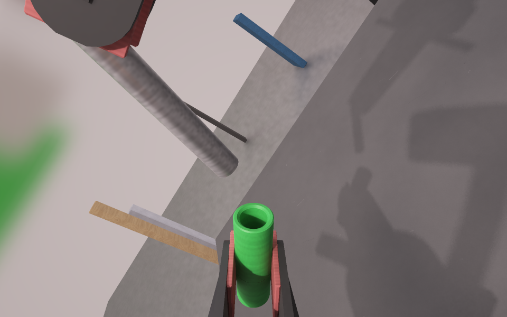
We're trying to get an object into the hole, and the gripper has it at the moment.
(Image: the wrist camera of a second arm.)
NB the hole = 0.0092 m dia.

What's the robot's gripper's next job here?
Tilt the object's rear end 32.7 degrees right and 7.4 degrees away from the camera, pivoting on its tip. Move the object 7.8 mm right and 9.1 mm towards the camera. Then guide it straight in.
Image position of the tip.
(227, 167)
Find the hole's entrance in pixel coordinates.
(253, 216)
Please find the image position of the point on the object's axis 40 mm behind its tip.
(131, 71)
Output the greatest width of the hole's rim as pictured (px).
28 px
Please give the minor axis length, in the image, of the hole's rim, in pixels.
21 px
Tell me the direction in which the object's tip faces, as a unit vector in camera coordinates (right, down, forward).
[0.53, 0.59, 0.60]
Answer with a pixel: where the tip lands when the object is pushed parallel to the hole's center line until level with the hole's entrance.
(229, 198)
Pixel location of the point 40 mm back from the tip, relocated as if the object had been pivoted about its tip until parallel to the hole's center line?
(219, 37)
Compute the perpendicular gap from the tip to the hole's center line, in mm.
12.0 mm
